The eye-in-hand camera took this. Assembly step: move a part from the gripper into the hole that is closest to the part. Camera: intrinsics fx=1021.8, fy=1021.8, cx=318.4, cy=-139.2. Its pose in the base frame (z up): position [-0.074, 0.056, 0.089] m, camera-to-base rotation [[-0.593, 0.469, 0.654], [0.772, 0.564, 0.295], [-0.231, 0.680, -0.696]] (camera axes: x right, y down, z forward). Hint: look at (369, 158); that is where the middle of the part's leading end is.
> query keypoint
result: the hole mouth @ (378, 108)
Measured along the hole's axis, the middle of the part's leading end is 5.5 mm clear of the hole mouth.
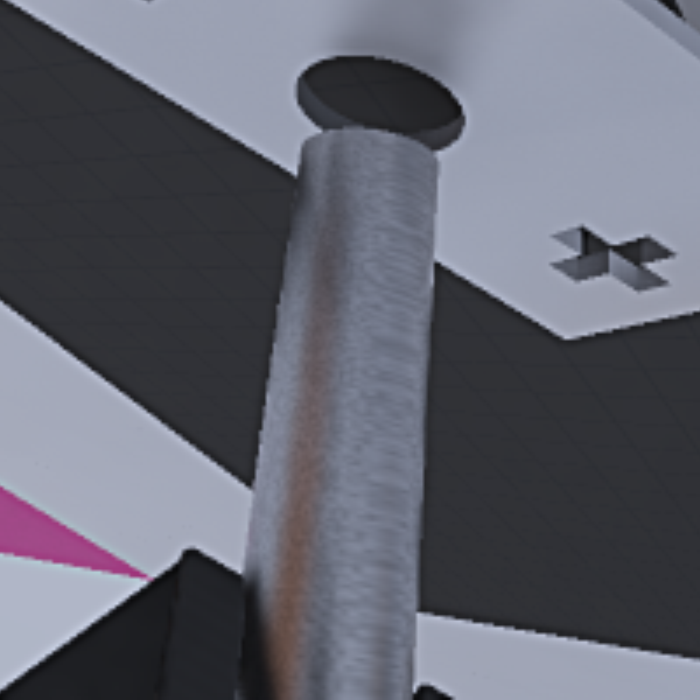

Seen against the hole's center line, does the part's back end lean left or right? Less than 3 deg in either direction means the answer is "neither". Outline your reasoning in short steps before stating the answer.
Leading end at (369, 158)
50 mm back along its center line: (325, 632)
If it were straight, that would be at (268, 612)
The difference has a component of 61.4 px right
At about 10.24 px/mm, that's 61.4 / 10.24 = 6.0 mm
Its back end leans asin(6.0 / 50) = 7° that way, so its leading end points left
=> right

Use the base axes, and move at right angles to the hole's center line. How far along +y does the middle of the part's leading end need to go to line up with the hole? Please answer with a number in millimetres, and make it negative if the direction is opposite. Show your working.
Move right ≈ -0.2 mm, along [-0.55, 0.84, 0.00]
Move farther from the camera ≈ -3.6 mm, along [0.84, 0.55, 0.00]
y: -0.2 × 0.84 + -3.6 × 0.55 = -2.1 mm
=> -2.1

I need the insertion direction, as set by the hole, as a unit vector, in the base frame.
[0.00, 0.00, -1.00]

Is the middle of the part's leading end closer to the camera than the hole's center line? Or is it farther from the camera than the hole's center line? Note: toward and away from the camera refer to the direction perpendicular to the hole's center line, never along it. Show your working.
Leading end at (369, 158), hole at (378, 108)
Gap along the axis ≈ 5.5 mm
Pushed straight in, it lands at (377, 122)
Its miss has a component of 14.3 px farther from the camera
Scale that way ≈ 4.02 px/mm
Offset = 14.3 / 4.02 = 3.6 mm
=> farther

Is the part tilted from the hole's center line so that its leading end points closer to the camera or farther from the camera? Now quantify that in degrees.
closer, 6 deg

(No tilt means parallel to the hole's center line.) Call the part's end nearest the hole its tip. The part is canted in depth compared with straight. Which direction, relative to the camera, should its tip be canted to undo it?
Away from the camera

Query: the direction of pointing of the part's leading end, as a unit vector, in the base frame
[-0.03, -0.16, -0.99]

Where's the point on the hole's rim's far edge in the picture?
(369, 151)

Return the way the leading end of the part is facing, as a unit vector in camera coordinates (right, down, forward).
[0.12, -0.77, 0.62]

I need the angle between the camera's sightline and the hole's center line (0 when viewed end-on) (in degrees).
58 deg

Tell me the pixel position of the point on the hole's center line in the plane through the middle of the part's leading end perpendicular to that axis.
(370, 144)
